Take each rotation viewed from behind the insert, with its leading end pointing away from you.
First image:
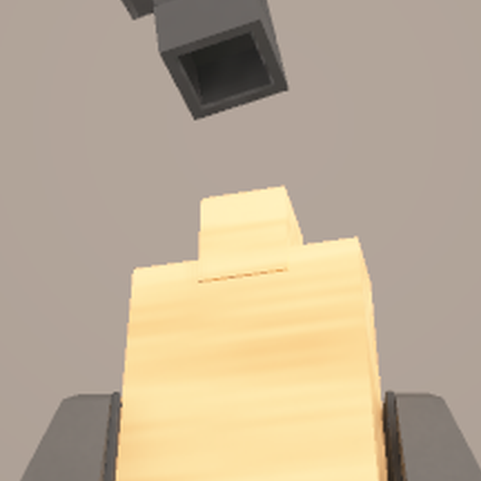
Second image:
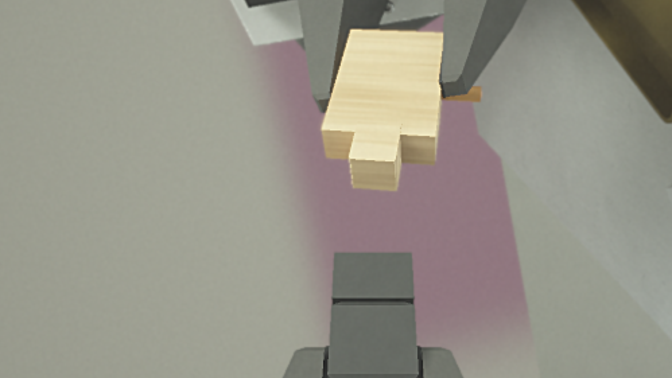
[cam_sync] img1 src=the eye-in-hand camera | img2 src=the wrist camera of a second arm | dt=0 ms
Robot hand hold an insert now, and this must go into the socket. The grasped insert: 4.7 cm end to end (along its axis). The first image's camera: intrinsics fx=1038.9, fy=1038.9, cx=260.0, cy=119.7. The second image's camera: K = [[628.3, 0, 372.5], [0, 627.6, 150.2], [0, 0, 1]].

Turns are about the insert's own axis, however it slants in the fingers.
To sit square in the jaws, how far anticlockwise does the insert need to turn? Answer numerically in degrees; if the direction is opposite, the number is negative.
-14
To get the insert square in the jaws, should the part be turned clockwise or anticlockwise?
clockwise
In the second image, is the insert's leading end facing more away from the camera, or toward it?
toward
